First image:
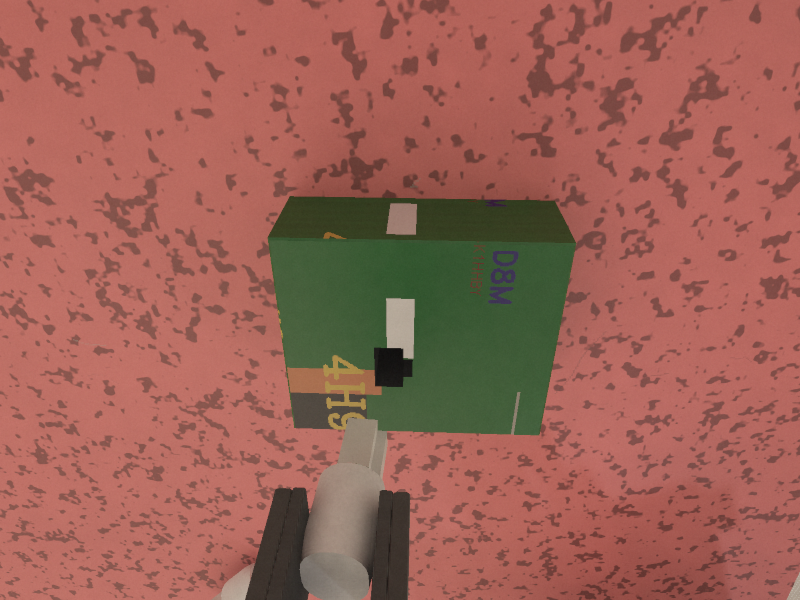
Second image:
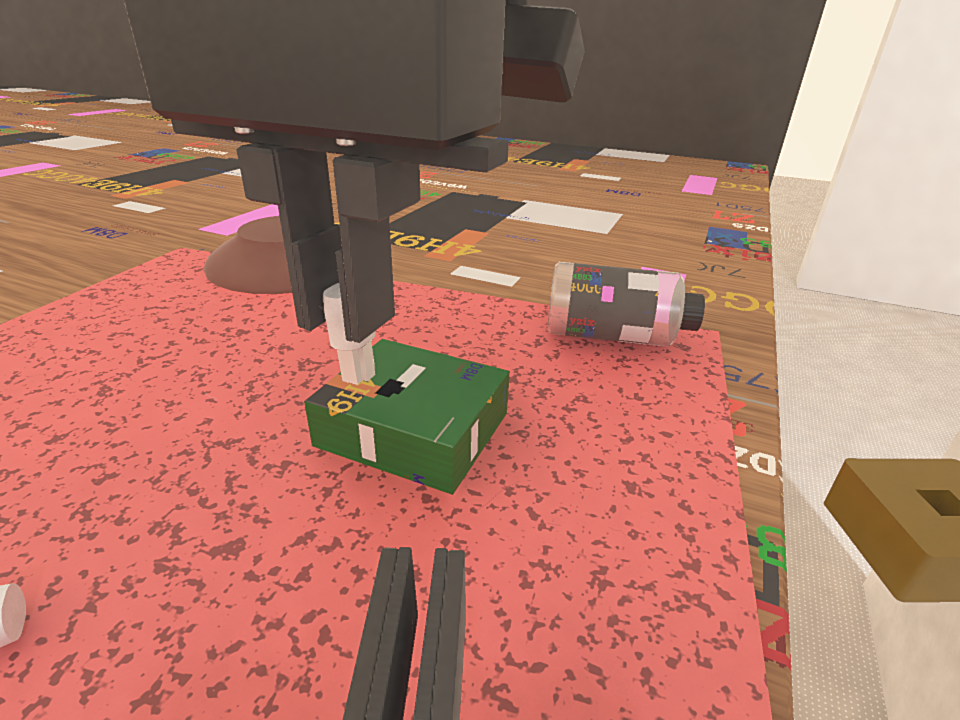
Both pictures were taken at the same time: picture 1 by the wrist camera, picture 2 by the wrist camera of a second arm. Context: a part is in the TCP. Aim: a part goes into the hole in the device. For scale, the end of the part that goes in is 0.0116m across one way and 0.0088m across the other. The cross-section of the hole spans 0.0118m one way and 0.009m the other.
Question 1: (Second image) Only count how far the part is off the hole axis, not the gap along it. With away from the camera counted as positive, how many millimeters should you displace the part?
6.3 mm

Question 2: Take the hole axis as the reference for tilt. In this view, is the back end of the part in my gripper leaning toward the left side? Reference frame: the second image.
Yes

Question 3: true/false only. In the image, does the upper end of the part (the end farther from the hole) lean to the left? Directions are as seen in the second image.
true

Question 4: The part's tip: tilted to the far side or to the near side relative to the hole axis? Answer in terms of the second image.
Near side

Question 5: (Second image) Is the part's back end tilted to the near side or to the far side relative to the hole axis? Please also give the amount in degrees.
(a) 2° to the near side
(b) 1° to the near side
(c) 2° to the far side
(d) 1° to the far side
c
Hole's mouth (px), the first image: [388, 367]
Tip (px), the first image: [363, 436]
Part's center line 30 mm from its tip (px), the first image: [339, 555]
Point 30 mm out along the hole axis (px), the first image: [380, 468]
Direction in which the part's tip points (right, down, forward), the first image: [0.10, -0.53, 0.84]
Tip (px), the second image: [359, 375]
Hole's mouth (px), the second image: [389, 387]
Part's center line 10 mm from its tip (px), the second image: [355, 352]
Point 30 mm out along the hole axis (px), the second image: [384, 320]
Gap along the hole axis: 11.0 mm
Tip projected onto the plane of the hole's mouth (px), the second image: [361, 399]
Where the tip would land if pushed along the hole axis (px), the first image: [367, 403]
